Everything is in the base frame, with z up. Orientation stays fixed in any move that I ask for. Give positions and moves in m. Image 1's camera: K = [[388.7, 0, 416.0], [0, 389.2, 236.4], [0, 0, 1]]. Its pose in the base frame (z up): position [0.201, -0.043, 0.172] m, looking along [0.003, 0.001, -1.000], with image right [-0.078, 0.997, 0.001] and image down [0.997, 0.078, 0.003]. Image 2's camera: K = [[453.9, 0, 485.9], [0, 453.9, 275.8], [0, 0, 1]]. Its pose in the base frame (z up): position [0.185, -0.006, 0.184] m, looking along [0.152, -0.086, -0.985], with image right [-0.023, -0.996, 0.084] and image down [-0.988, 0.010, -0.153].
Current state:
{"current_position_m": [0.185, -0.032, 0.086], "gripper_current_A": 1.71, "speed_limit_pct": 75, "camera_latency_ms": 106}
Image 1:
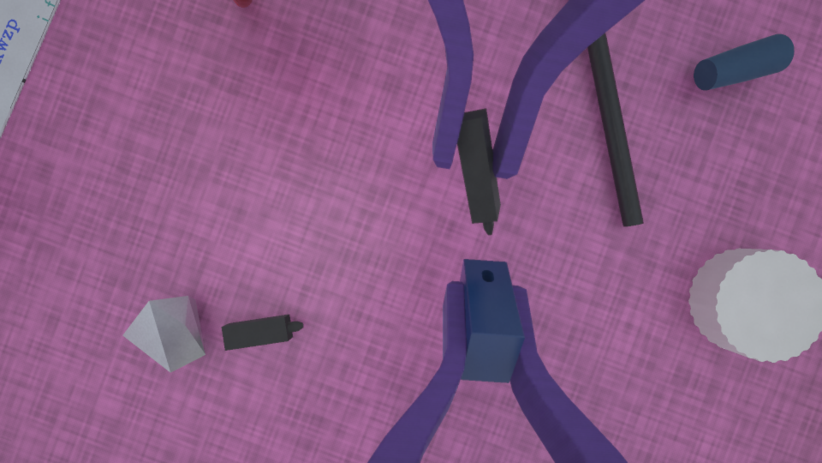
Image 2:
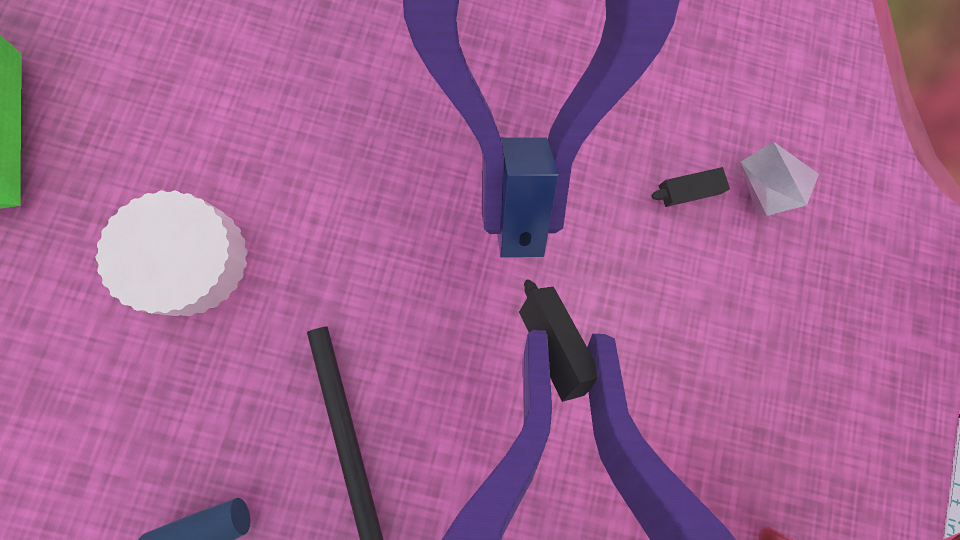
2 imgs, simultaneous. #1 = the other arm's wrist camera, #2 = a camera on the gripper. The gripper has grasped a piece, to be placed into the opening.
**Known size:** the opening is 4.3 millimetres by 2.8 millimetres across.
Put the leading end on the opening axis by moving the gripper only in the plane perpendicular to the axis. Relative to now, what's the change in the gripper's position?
[0.004, 0.000, 0.005]
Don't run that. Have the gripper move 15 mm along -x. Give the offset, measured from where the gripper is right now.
[-0.015, 0.000, 0.000]
